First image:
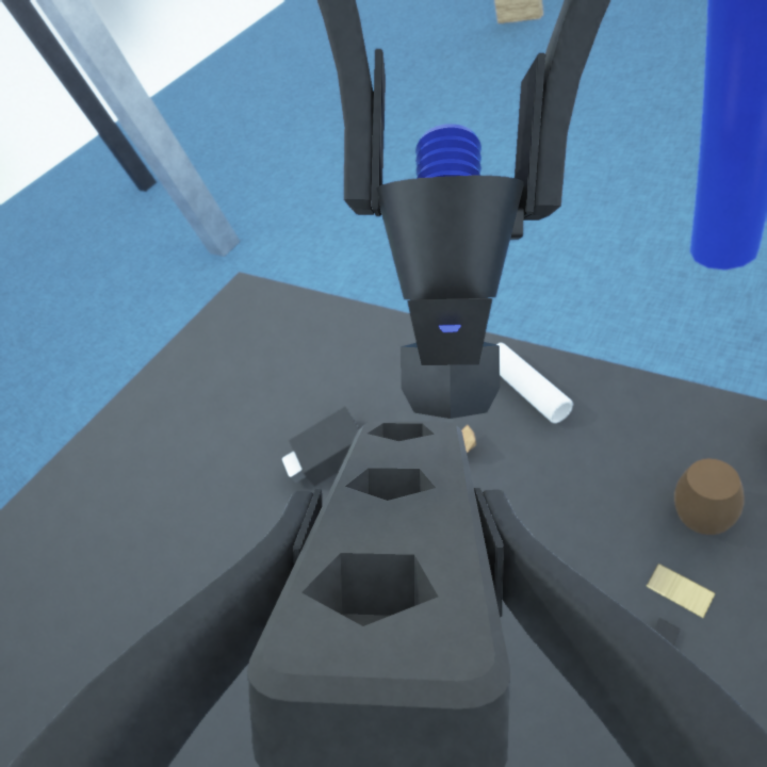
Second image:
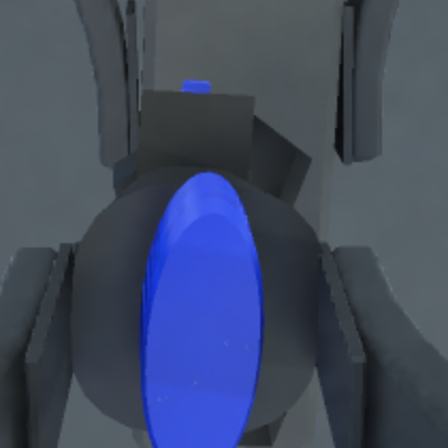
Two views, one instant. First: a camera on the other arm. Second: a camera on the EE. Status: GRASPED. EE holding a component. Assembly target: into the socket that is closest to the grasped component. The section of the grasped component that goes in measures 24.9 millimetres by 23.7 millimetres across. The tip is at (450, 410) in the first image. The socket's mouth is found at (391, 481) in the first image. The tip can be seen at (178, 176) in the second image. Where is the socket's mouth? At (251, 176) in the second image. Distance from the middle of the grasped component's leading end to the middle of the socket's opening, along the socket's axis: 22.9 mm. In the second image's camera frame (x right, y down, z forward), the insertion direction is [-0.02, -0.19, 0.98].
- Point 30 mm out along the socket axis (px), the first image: (390, 378)
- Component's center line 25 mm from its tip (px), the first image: (449, 314)
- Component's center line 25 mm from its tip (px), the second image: (185, 228)
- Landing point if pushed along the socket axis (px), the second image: (175, 141)
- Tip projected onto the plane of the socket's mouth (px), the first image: (449, 492)

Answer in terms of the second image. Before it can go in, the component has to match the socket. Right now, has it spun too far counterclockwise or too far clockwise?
clockwise

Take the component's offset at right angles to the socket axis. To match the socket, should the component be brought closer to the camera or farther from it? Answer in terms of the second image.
Farther

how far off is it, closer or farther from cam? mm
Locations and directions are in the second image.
closer, 10.9 mm

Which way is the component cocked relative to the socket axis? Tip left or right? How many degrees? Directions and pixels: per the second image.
0.5° left

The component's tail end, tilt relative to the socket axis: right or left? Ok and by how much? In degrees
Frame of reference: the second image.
0.5° right

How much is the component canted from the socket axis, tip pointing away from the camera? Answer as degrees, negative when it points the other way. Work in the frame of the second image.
-1.8
